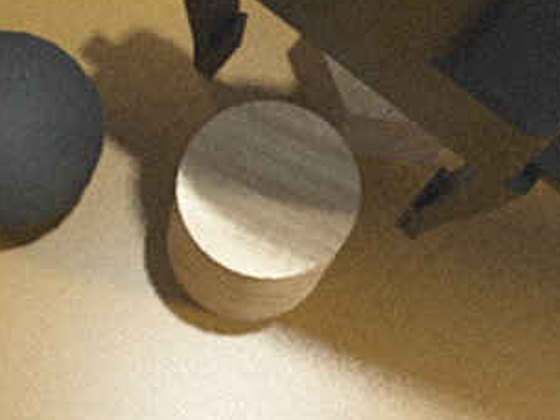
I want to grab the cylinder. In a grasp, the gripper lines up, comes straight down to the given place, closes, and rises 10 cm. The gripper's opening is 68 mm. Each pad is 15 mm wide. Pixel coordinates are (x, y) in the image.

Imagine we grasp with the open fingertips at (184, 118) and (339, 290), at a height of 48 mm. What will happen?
It's held firmly, and lifts cleanly.
